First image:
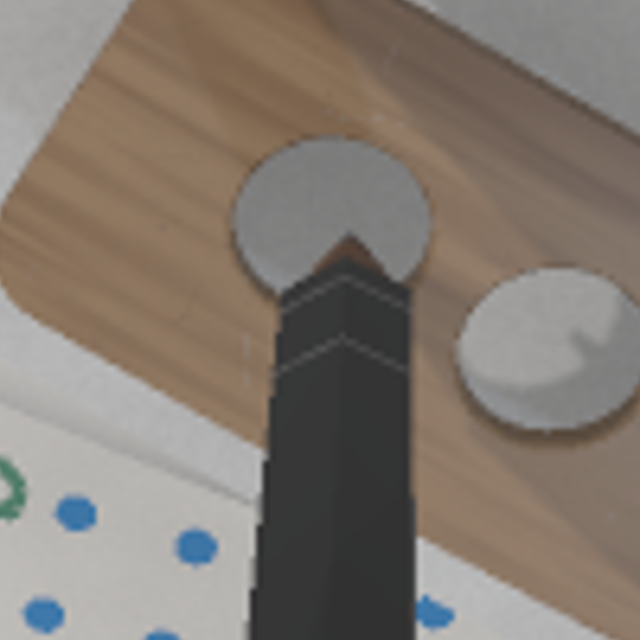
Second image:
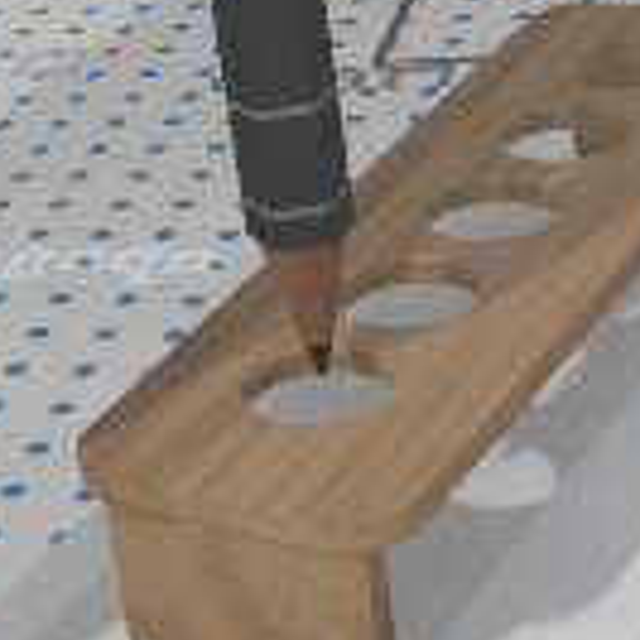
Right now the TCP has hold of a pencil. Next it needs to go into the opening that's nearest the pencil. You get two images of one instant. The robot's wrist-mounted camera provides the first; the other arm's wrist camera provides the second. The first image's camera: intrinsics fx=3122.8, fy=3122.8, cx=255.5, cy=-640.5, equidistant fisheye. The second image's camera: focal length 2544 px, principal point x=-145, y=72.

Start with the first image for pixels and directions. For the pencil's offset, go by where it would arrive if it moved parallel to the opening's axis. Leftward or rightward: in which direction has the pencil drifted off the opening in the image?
Rightward

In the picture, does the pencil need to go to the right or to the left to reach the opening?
It needs to go to the left.
